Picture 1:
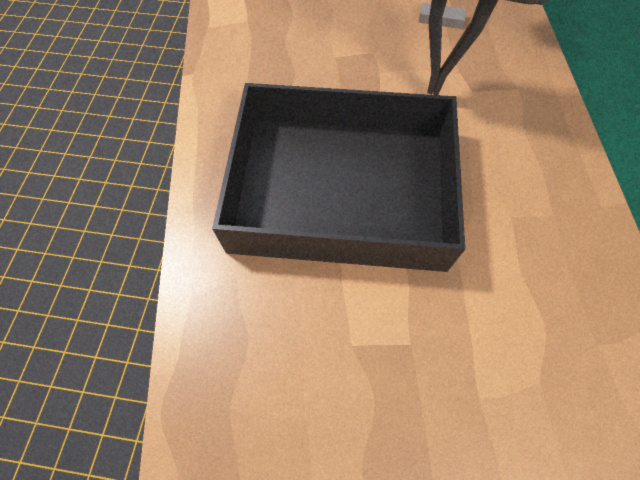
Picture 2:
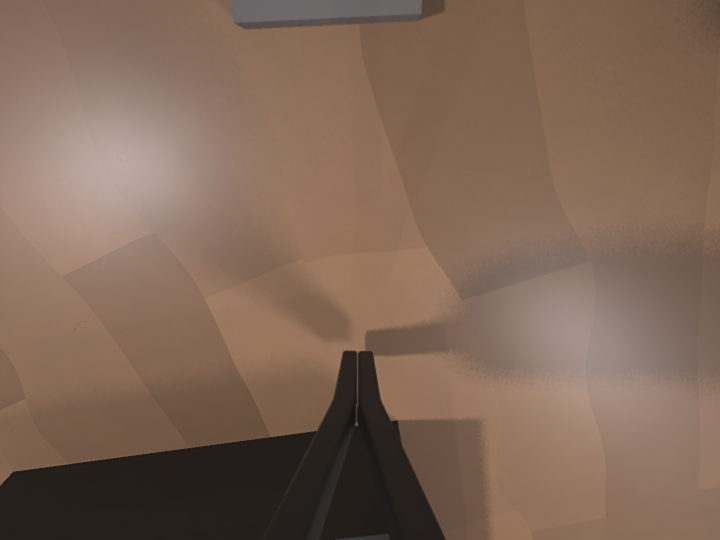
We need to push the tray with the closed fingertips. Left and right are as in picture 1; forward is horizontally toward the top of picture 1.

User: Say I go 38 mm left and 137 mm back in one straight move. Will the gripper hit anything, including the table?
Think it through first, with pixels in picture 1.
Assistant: Path of the gripper's tip: (433, 90) to (409, 203)
Height above the table: 13 mm to 13 mm
After 37 mm, a finger hits the tray at (448, 96).
Answer: Yes.
